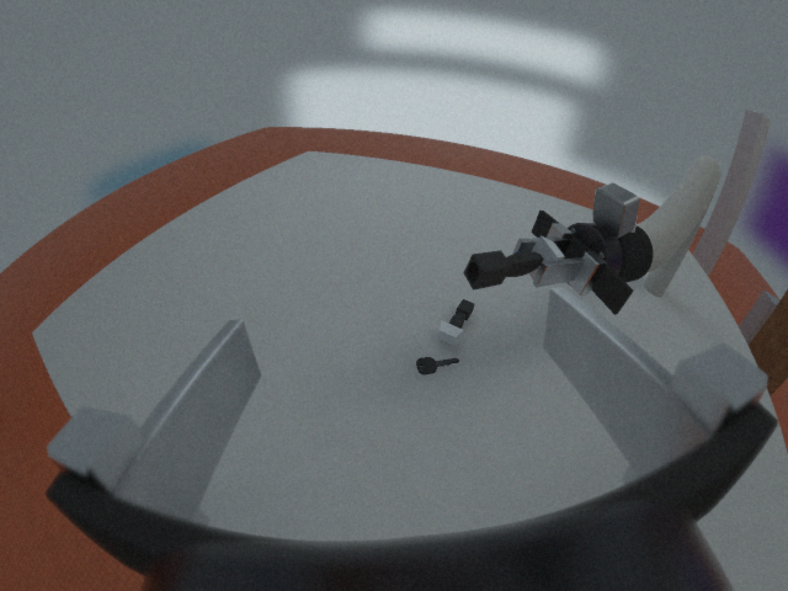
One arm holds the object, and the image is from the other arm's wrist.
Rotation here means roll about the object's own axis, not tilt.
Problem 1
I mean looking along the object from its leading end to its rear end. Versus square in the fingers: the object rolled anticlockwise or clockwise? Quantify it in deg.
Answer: Clockwise, 11 deg

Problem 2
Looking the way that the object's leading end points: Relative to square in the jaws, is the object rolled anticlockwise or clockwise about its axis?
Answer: Anticlockwise
